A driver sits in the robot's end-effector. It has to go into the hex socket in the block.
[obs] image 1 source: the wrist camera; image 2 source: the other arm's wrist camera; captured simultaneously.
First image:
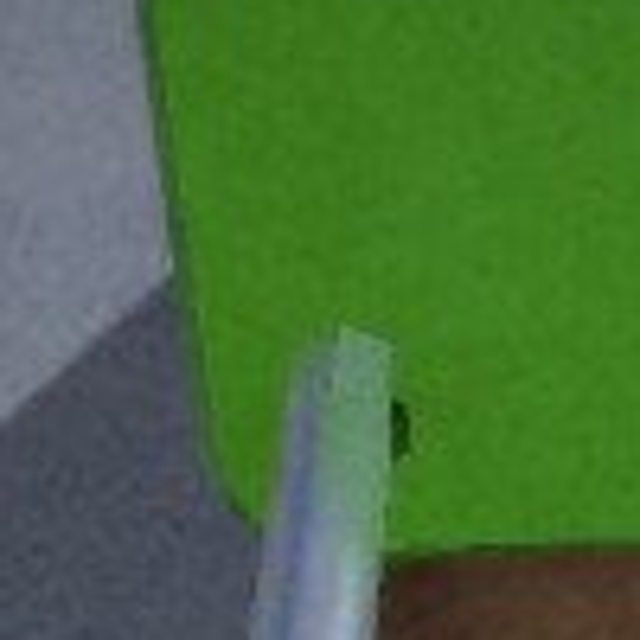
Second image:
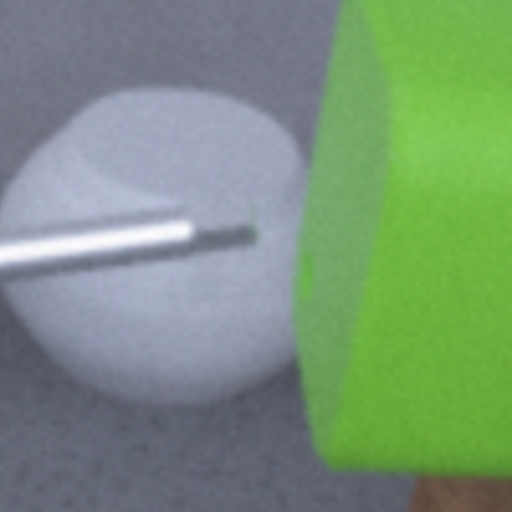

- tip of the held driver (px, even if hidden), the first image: (345, 362)
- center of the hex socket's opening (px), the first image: (363, 430)
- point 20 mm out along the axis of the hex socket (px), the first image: (341, 522)
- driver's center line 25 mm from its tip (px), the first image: (320, 560)
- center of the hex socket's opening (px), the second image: (307, 276)
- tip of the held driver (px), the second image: (255, 221)
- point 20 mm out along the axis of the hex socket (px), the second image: (179, 267)
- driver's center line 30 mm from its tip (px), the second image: (61, 248)
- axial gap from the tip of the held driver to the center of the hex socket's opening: 9.5 mm
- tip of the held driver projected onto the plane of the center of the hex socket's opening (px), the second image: (317, 226)
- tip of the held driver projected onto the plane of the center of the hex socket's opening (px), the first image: (355, 327)
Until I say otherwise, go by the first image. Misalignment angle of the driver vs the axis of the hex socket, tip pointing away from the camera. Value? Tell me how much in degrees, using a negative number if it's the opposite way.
-14
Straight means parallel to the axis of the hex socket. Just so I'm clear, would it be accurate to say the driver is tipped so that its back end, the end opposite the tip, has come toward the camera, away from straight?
No
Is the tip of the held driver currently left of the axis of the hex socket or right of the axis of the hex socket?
left
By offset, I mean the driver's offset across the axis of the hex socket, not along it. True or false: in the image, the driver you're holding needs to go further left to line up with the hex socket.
False
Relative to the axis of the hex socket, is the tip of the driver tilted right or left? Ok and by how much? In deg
left, 5°
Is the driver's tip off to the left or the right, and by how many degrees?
The left, 5°
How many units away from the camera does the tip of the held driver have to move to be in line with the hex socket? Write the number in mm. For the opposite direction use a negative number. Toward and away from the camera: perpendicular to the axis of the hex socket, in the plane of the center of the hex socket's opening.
9.1
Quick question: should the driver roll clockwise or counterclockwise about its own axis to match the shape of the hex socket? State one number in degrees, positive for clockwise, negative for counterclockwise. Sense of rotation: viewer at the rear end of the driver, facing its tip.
-2
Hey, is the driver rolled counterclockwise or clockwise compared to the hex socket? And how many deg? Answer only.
clockwise, 2°
